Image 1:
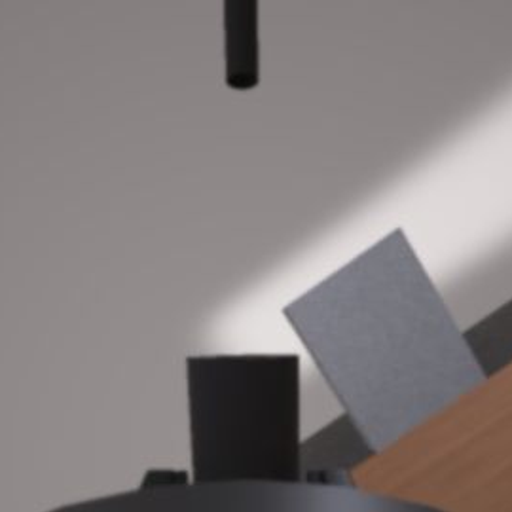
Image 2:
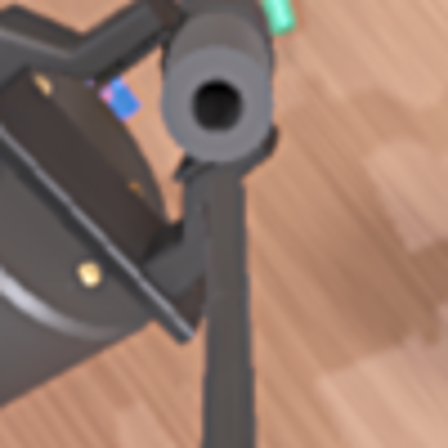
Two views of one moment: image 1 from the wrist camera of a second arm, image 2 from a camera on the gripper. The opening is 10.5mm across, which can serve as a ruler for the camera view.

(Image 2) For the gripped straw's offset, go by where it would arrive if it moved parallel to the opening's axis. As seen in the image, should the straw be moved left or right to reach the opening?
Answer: Left

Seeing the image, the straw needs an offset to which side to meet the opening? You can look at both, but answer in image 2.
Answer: The left

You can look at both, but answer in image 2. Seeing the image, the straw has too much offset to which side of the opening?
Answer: The right
